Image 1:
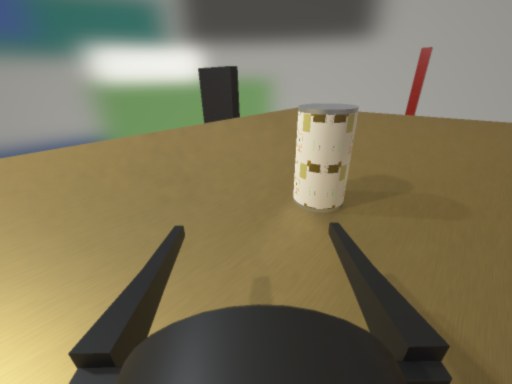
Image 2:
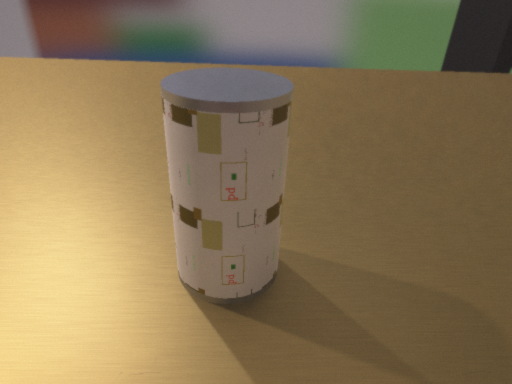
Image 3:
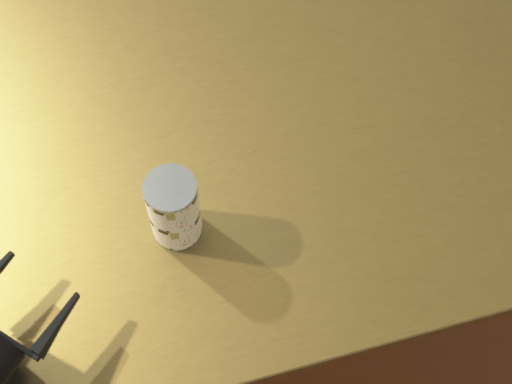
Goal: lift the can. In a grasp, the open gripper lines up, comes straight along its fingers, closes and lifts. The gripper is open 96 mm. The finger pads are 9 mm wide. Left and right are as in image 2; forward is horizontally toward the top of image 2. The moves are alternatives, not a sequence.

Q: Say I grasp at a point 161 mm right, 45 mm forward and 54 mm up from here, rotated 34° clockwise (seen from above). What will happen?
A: It's held firmly, and lifts cleanly.

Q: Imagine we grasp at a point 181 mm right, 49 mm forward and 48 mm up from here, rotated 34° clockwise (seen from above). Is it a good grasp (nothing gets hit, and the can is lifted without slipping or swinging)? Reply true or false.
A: true

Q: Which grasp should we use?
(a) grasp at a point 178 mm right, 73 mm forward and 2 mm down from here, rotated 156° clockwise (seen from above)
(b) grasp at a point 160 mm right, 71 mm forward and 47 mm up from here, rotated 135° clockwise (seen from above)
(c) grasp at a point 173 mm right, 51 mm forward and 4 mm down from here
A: (c)

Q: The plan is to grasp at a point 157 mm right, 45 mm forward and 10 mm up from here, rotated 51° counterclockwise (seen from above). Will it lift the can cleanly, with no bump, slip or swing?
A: Yes

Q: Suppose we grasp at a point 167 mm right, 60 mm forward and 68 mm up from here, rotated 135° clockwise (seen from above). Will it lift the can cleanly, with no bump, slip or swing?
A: No

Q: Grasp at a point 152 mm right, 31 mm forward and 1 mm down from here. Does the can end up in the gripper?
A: No

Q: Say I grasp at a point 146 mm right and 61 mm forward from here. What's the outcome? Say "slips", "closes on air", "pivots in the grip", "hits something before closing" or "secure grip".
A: hits something before closing

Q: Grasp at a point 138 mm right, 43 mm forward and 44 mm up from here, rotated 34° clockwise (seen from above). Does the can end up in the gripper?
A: No
